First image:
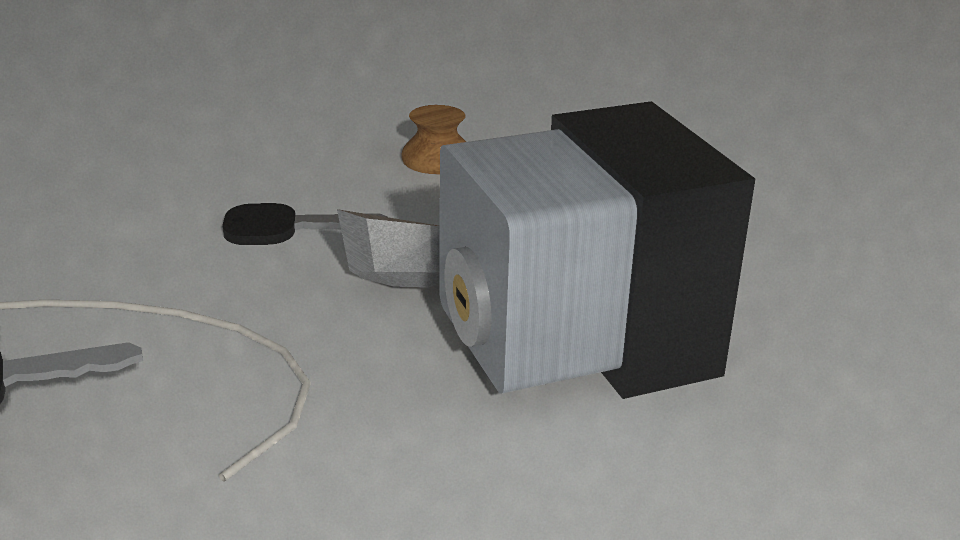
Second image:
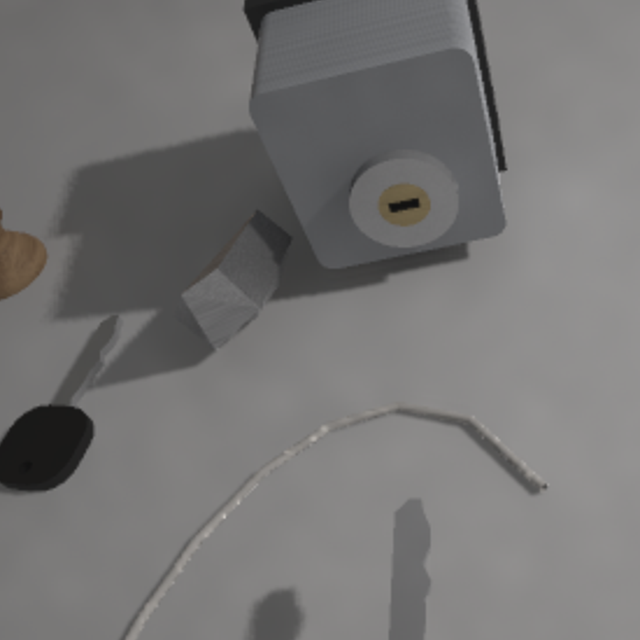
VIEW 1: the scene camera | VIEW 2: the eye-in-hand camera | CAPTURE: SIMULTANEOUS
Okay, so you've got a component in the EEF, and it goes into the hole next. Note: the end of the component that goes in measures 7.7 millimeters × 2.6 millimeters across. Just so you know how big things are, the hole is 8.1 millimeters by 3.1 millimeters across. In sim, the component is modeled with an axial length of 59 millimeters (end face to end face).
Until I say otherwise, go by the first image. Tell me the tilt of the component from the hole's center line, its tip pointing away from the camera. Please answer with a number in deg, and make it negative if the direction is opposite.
-3
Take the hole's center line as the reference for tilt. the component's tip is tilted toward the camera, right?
yes
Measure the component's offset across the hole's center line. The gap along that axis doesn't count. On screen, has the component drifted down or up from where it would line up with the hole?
Up
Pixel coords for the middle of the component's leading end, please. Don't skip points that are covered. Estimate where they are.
[142, 354]
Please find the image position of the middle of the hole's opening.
[461, 297]
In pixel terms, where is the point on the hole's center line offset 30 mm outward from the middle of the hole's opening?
[359, 316]
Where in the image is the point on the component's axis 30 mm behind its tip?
[20, 372]
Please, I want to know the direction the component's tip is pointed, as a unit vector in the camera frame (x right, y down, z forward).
[0.95, -0.14, 0.26]
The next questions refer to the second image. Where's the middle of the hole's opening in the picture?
[404, 205]
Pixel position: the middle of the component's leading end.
[415, 501]
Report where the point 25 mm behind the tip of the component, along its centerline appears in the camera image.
[411, 627]
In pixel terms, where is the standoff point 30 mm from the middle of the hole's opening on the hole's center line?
[407, 288]
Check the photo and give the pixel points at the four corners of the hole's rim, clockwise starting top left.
[387, 204], [418, 197], [421, 206], [390, 213]
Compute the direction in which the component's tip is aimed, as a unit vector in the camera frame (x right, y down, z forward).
[0.00, -0.82, 0.57]
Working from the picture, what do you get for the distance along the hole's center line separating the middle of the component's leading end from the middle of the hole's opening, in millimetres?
88.6 mm
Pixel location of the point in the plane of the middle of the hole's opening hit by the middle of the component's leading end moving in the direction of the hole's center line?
[403, 203]
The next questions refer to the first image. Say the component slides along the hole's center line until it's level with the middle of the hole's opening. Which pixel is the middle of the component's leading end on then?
[461, 295]
